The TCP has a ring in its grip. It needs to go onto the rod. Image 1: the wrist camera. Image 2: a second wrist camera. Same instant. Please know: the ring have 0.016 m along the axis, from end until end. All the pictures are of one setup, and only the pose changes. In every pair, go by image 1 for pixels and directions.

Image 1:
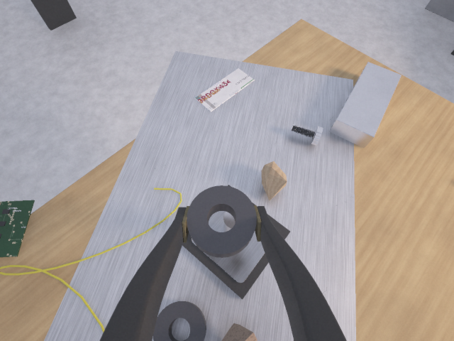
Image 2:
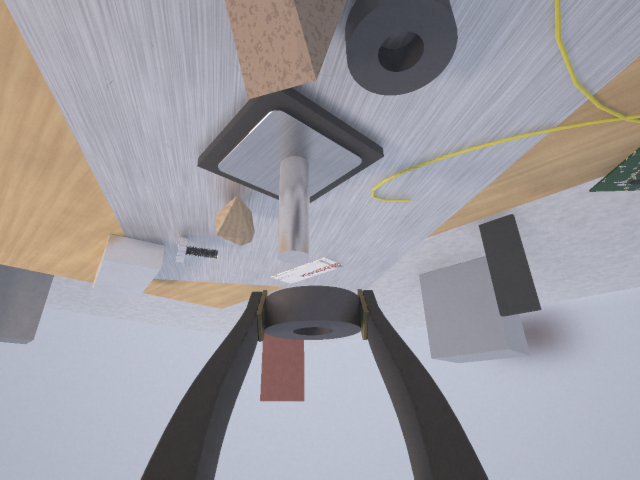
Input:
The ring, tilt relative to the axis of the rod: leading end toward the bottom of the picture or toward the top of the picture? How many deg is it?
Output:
0°
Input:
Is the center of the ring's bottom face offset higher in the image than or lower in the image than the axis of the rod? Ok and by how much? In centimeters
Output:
Lower, 1.30 cm
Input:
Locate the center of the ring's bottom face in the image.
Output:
[221, 223]
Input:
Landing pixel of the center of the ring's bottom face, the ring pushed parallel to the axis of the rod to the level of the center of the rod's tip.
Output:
[222, 233]

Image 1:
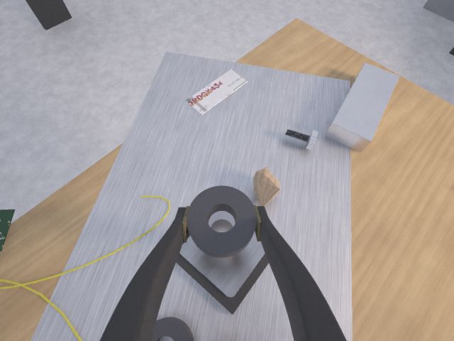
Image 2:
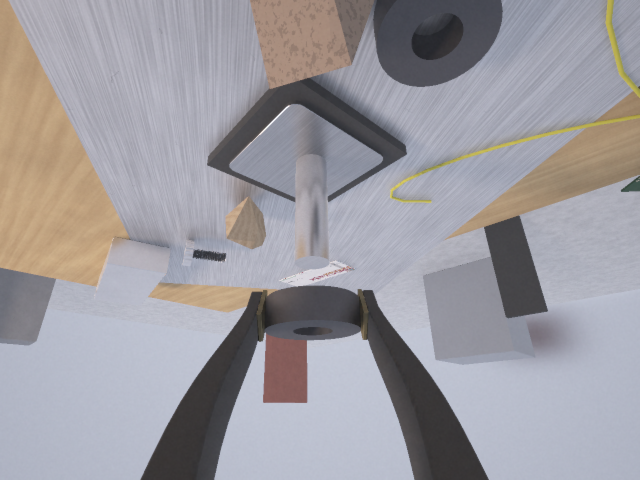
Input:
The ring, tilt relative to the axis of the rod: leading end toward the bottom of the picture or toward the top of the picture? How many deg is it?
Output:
0°
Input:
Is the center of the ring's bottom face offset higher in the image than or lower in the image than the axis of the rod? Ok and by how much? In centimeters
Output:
0.00 cm
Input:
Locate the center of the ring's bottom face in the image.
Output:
[221, 223]
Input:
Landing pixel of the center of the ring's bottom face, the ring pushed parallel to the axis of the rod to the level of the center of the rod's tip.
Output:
[221, 230]

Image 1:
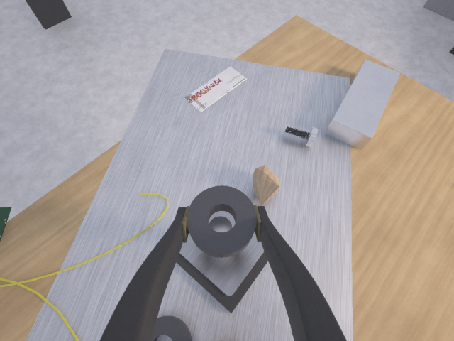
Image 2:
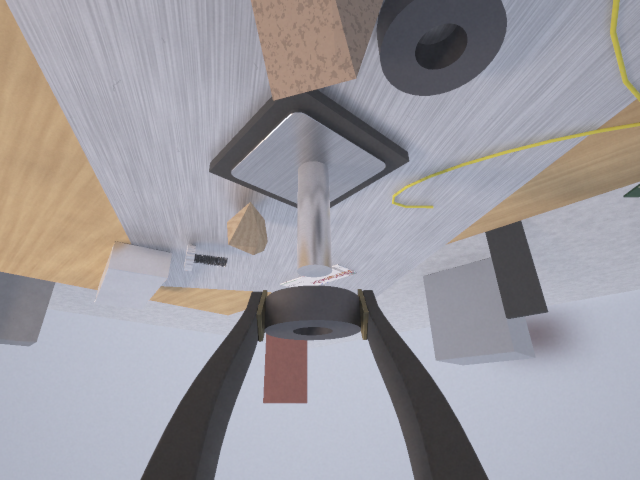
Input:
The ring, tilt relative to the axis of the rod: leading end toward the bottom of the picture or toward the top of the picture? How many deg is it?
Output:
0°
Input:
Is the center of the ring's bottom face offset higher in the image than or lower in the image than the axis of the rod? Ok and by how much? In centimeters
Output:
Lower, 0.13 cm
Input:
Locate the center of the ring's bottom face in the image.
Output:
[221, 223]
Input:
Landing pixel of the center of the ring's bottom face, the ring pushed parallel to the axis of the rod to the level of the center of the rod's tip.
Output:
[221, 229]

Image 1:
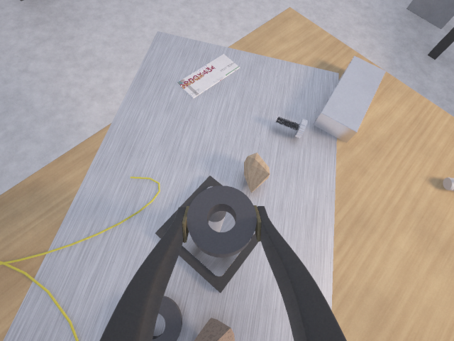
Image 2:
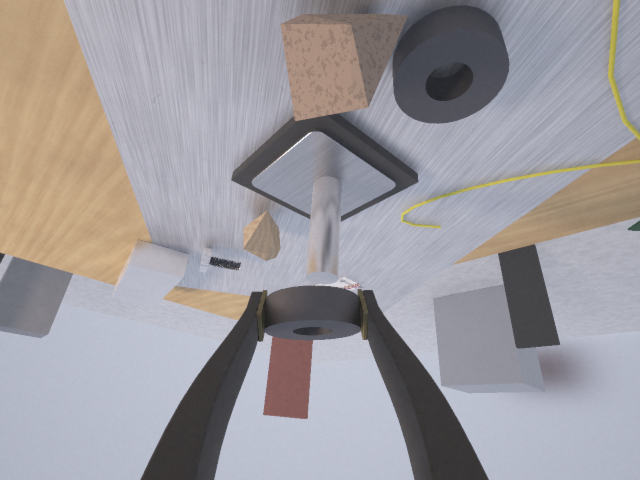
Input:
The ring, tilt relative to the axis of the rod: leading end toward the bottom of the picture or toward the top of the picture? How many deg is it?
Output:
Down, 2°
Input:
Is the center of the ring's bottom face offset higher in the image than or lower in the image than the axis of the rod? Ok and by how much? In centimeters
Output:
Lower, 1.48 cm
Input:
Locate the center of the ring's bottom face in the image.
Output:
[221, 223]
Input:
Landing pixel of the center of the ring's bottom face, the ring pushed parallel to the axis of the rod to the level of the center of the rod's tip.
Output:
[220, 229]

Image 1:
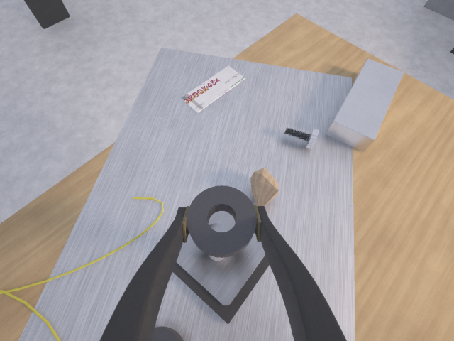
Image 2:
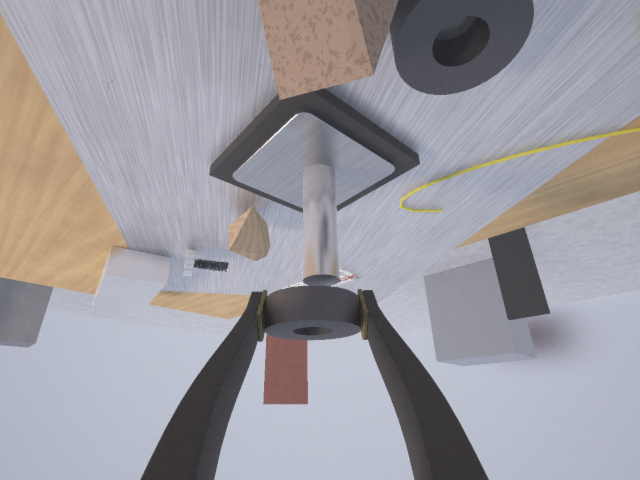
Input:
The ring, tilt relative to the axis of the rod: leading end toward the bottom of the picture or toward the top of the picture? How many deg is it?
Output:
0°
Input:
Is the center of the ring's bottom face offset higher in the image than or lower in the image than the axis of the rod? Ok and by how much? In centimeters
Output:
Higher, 0.67 cm
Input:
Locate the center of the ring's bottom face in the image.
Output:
[221, 223]
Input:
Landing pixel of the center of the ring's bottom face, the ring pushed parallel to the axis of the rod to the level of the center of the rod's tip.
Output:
[221, 226]

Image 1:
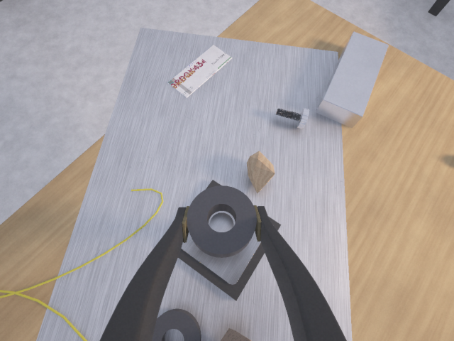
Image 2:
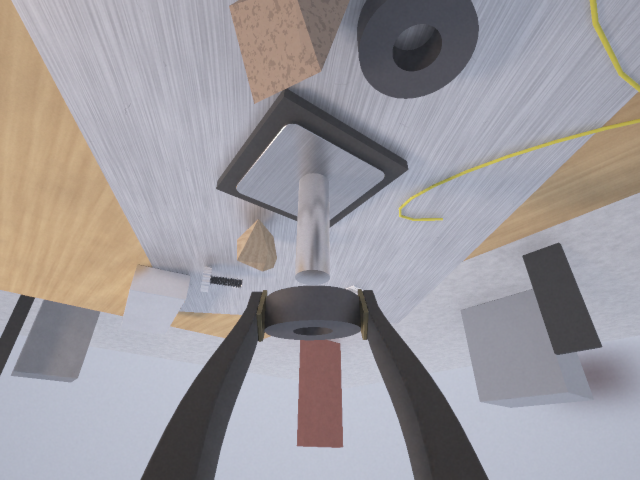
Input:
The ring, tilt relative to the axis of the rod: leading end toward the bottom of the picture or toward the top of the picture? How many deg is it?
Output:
Down, 6°
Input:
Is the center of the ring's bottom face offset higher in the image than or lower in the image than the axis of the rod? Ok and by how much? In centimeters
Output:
Lower, 0.17 cm
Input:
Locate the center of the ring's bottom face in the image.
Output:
[221, 223]
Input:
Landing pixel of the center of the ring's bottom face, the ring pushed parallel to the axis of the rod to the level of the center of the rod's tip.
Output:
[221, 226]
